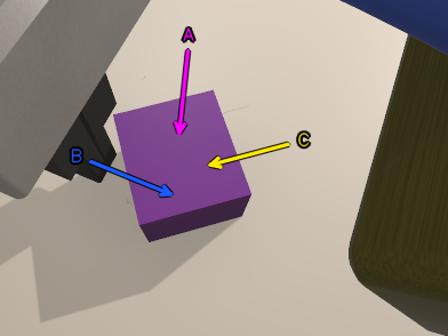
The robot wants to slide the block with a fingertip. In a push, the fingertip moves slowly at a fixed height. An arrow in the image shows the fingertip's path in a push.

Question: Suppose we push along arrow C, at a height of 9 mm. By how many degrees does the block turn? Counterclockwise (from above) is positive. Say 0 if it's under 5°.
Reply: 0
